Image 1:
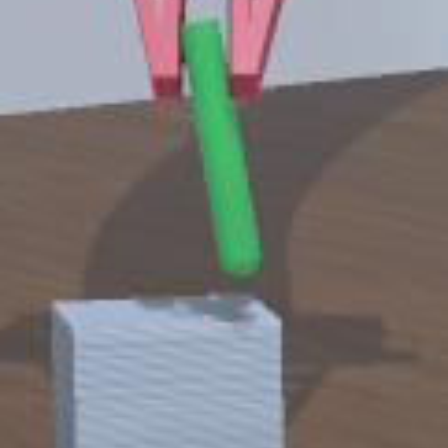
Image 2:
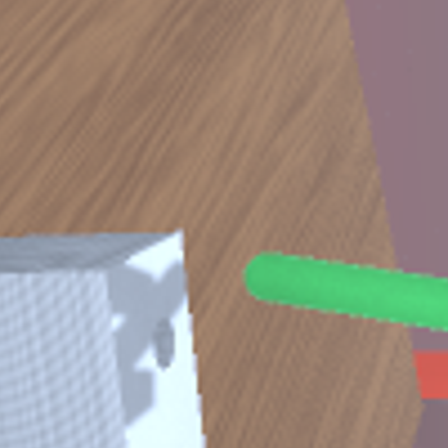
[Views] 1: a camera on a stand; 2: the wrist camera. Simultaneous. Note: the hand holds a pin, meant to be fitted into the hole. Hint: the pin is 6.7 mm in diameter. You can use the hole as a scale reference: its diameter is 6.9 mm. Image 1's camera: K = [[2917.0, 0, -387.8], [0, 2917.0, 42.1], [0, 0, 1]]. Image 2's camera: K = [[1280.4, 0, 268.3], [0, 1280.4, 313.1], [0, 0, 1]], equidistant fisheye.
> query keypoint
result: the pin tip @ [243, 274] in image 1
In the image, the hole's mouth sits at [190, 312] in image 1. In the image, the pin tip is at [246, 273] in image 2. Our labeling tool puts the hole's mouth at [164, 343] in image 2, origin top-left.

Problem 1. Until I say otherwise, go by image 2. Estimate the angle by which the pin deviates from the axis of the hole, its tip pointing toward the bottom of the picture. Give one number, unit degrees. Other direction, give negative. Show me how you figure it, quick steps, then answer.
Tip at [246, 273]
20 mm back along its center line: [382, 294]
If it were straight, that would be at [387, 271]
The difference has a component of 22.8 px toward the bottom of the picture
At about 7.54 px/mm, that's 22.8 / 7.54 = 3.0 mm
Its rear end leans asin(3.0 / 20) = 9° that way, so its tip points toward the top of the picture
So: -9
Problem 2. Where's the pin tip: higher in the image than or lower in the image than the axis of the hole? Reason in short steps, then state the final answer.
Tip at [246, 273], hole at [164, 343]
Gap along the axis ≈ 8.4 mm
Pushed straight in, it lands at [191, 274]
Its miss has a component of 69.2 px toward the top of the picture
Scale that way ≈ 7.29 px/mm
Offset = 69.2 / 7.29 = 9.5 mm
So: higher
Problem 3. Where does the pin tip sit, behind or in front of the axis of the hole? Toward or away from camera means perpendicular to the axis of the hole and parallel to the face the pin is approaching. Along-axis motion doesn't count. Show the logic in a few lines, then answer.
Image 2: tip at [246, 273], hole at [164, 343]
Image 1: tip at [243, 274], hole at [190, 312]
Let g be the gap along the axis, d the offset away from image 2's camera, and s the offset downward in image 2
s ≈ -9.5 mm
In image 2 it looks 11.3 mm out along the axis: 0.91 g + 0.42 d + 0.01 s = 11.3
In image 1 it looks 6.3 mm out along the axis: 0.98 g - 0.2 d + 0.01 s = 6.3
Solving: g = 8.4 mm, d = 9.0 mm
So: behind
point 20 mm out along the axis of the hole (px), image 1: [187, 197]
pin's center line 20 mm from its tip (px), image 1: [222, 157]
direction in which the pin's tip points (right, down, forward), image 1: [0.17, 0.98, 0.00]
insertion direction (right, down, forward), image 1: [0.05, 0.99, 0.10]
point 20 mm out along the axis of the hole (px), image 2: [306, 344]
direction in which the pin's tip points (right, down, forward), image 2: [-0.90, -0.15, 0.40]
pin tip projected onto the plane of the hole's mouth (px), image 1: [244, 323]
